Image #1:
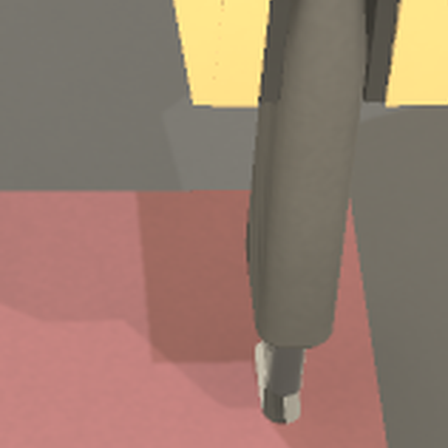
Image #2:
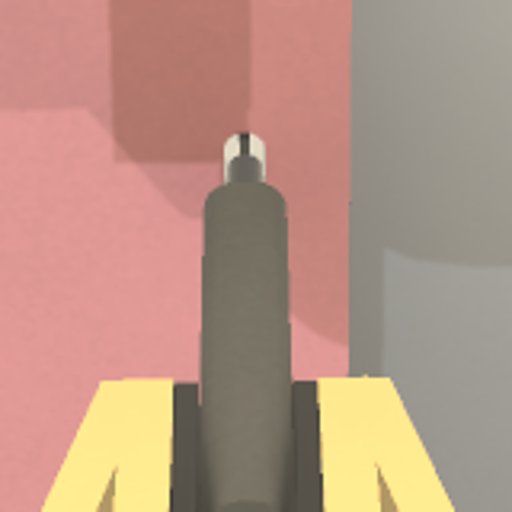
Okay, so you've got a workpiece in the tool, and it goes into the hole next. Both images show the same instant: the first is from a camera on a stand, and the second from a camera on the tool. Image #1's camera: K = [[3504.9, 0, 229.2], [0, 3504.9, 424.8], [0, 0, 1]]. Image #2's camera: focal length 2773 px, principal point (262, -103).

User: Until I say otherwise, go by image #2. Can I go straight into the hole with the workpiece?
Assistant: Yes. It's lined up and straight, so guide it straight in.
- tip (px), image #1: (280, 357)
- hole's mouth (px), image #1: (277, 380)
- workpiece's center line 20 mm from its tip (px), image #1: (302, 158)
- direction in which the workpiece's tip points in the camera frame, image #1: [-0.07, 0.68, 0.73]
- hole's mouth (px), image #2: (244, 186)
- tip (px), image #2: (245, 203)
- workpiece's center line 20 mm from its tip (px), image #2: (246, 367)
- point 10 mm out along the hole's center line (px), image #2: (245, 262)
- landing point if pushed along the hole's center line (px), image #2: (245, 185)
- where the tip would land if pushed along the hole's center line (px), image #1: (278, 380)
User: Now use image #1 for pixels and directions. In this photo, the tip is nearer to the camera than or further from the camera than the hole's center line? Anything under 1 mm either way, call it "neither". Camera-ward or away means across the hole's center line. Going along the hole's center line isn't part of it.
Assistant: neither
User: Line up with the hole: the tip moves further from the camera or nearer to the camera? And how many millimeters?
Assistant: 0.1 mm nearer
